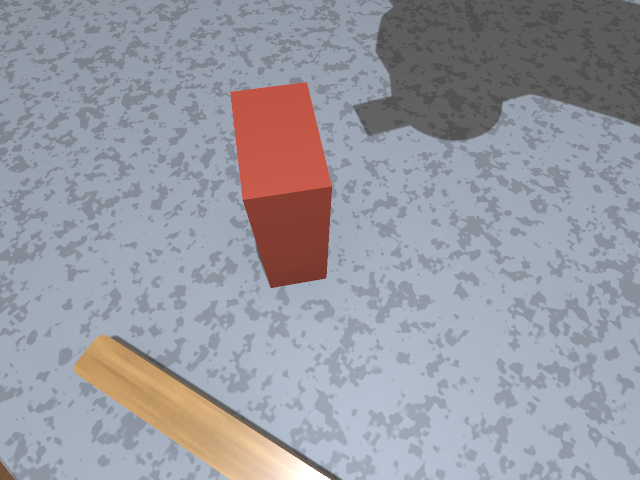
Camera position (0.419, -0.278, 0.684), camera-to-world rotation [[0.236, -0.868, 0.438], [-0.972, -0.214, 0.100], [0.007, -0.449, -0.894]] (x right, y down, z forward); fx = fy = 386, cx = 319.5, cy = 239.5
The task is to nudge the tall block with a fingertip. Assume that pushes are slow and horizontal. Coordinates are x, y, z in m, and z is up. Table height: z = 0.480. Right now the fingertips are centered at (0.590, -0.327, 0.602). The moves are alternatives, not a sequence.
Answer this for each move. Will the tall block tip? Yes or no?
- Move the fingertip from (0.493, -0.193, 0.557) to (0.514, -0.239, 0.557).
Yes
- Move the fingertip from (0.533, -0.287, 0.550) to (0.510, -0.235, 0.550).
Yes
